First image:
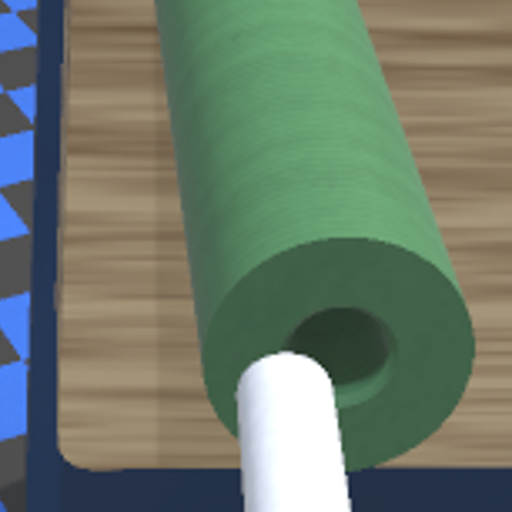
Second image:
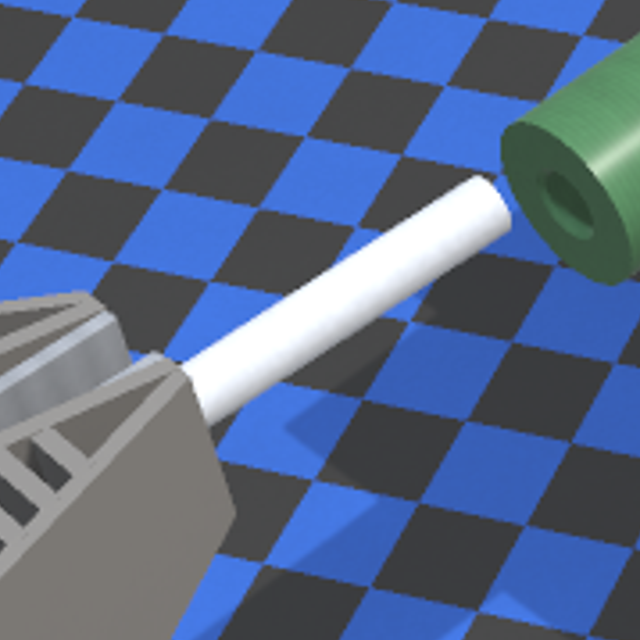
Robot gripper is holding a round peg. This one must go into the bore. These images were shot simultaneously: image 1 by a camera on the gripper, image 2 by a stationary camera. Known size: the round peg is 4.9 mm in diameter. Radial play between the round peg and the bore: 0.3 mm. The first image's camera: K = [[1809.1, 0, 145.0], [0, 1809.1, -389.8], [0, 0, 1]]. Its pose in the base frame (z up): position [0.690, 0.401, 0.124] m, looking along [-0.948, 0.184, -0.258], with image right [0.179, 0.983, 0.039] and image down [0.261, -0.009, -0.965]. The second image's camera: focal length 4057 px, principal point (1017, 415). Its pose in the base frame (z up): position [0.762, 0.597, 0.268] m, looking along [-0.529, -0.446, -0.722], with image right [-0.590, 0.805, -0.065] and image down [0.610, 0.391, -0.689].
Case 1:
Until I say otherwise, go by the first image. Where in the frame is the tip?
(284, 394)

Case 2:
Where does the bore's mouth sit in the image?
(339, 357)

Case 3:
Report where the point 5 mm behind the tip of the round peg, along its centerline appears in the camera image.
(292, 466)

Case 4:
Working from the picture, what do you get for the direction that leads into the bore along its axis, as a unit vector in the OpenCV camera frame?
[-0.06, -0.26, 0.96]

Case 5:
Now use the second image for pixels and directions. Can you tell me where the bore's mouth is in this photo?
(565, 204)

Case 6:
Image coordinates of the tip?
(491, 203)

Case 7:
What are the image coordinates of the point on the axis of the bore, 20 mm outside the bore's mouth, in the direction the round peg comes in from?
(362, 351)

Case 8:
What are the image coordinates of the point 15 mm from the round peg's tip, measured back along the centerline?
(330, 308)

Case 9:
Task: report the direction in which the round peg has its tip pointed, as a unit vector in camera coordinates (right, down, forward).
[0.72, -0.53, 0.44]

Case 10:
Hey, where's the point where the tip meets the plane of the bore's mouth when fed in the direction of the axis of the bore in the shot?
(532, 174)

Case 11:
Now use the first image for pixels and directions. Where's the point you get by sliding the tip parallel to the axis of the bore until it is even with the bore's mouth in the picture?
(274, 341)

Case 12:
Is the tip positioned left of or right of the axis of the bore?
left

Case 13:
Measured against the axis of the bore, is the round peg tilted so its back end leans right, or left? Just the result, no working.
left

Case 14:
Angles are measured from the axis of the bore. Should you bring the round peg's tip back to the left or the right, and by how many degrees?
The left, 3.1°

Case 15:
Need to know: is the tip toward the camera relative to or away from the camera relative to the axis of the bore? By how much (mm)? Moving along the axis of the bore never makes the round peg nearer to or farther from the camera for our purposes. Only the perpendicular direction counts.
toward, 1.8 mm

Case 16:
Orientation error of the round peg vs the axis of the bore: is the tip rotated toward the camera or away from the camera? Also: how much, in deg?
away, 0.7 degrees

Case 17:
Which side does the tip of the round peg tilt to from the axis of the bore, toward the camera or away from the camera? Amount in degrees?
away, 0.7 degrees
